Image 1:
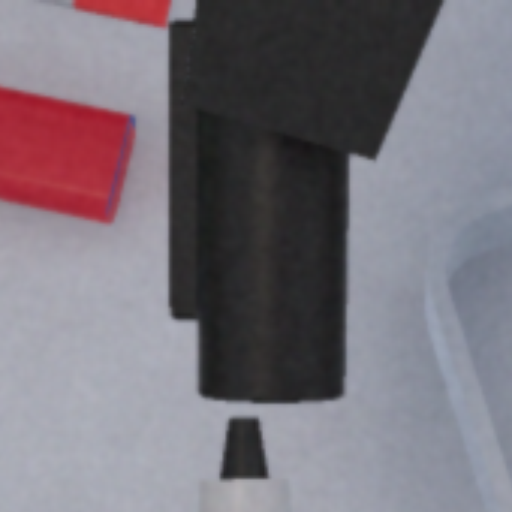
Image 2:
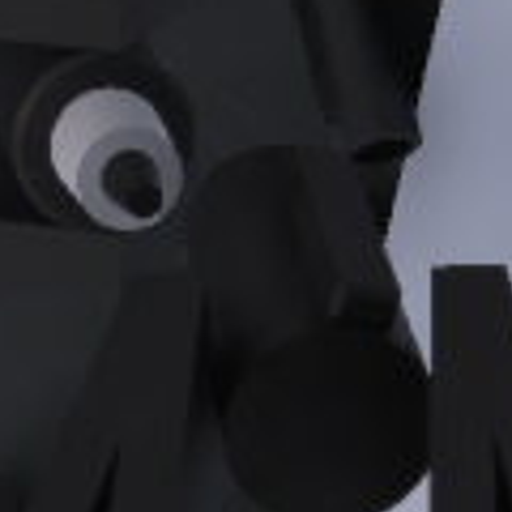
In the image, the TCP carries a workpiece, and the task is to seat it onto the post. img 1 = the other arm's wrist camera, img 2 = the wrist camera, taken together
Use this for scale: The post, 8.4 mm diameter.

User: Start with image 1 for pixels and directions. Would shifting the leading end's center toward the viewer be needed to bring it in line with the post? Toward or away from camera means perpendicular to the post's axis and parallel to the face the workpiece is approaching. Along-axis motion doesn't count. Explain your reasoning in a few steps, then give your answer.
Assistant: Image 1: leading end at (271, 396), post at (243, 418)
Image 2: leading end at (274, 232), post at (145, 202)
Let g be the gap along the axis, d the offset away from image 1's camera, and s the offset to the right in image 1
s ≈ 2.4 mm
In image 1 it looks 1.8 mm out along the axis: 1.0 g - 0.05 d = 1.8
In image 2 it looks 6.3 mm across the axis (right is positive): 0.88 d - 0.48 s = 6.3
Solving: g = 2.2 mm, d = 8.5 mm
Answer: Yes
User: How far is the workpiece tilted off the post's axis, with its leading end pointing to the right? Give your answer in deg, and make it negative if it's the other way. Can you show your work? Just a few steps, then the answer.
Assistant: Leading end at (271, 396)
20 mm back along its center line: (273, 155)
If it were straight, that would be at (269, 158)
The difference has a component of 4.1 px to the right
At about 11.79 px/mm, that's 4.1 / 11.79 = 0.3 mm
Its tail end leans asin(0.3 / 20) = 1° that way, so its leading end points to the left
Answer: -1
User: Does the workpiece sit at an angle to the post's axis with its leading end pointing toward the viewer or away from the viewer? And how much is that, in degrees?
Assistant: 8 deg away
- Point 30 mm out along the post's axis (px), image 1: (239, 39)
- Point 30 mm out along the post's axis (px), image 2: (252, 369)
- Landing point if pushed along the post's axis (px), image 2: (266, 222)
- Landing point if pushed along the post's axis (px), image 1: (271, 422)
